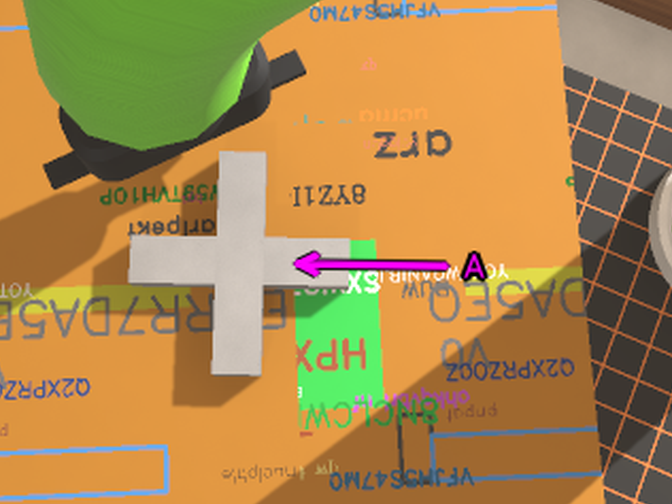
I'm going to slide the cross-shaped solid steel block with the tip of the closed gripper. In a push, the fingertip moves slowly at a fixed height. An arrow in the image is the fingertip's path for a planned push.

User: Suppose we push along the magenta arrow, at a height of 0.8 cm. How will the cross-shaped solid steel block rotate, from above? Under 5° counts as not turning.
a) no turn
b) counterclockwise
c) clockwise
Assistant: a
